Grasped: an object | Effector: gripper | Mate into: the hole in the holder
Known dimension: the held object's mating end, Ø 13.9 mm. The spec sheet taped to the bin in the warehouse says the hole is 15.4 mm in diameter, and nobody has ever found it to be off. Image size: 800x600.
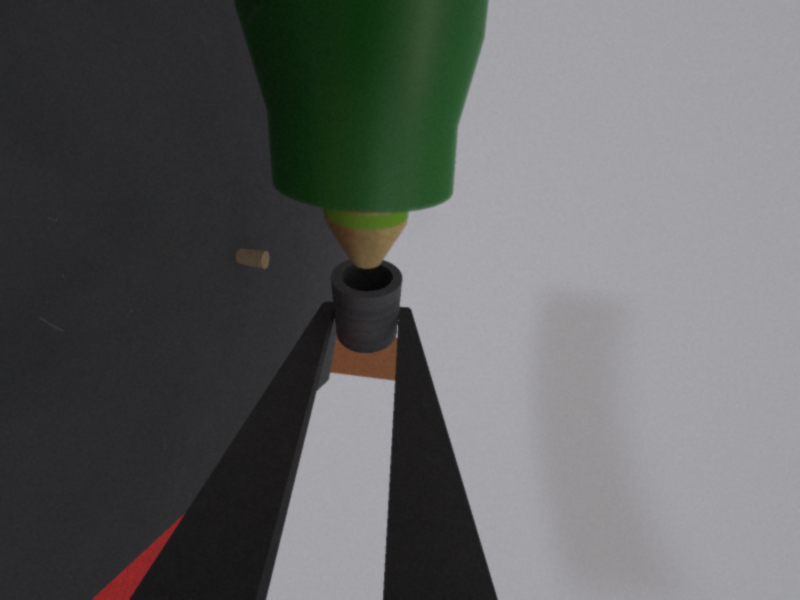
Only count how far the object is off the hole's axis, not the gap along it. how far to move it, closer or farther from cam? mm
farther, 25 mm
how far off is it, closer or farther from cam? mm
closer, 25 mm
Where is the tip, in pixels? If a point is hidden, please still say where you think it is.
[366, 260]
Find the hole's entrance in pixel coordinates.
[367, 275]
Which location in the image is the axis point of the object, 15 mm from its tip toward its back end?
[366, 175]
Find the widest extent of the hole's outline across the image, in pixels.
50 px
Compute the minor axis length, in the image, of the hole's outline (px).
28 px
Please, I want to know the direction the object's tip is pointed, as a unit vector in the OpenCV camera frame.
[-0.08, 0.77, 0.63]
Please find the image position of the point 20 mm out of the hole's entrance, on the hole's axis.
[367, 212]
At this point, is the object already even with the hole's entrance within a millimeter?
no
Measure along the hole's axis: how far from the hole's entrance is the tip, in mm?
20 mm
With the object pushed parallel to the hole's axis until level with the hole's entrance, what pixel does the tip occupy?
[366, 334]
